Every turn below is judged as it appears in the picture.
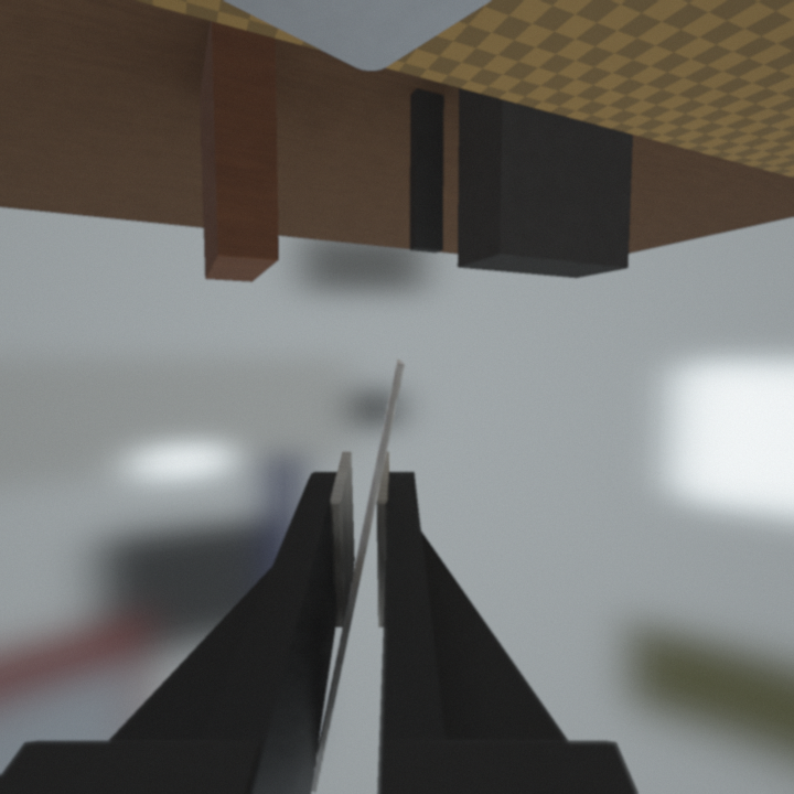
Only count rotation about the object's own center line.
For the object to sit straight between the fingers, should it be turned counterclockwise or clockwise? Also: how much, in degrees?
counterclockwise, 12°
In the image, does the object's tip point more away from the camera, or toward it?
away
